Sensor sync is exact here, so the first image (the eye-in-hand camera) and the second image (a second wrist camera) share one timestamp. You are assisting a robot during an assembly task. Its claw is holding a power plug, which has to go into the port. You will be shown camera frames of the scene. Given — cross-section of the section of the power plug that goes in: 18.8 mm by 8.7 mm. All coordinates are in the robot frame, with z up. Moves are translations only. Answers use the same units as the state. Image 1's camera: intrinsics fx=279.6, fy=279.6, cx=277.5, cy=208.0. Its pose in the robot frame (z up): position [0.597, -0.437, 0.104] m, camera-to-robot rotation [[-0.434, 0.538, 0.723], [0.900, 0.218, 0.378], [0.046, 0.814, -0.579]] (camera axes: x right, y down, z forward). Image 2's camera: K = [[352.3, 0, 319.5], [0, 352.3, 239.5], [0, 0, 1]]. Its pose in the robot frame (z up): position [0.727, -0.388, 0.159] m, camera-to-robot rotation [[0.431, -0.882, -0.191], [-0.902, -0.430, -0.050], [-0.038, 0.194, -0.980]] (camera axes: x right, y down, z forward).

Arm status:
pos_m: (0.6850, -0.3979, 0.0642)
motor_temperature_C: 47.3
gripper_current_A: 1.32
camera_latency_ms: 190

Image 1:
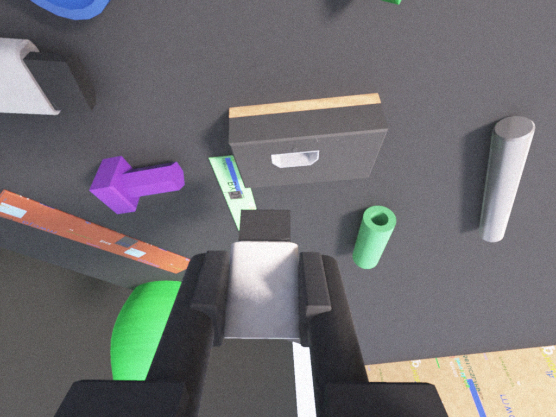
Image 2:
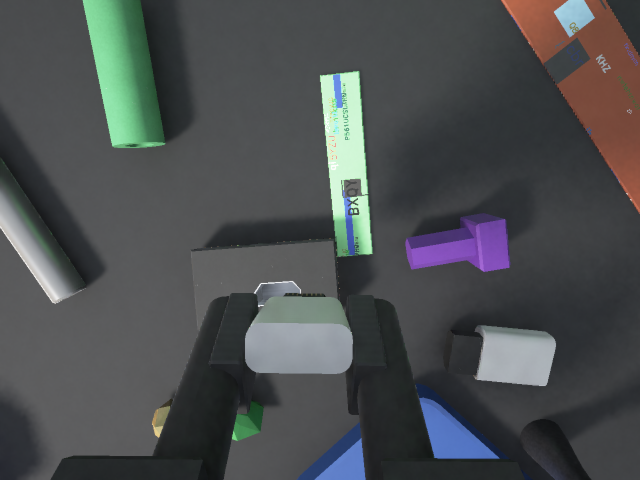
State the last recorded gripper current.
1.32 A
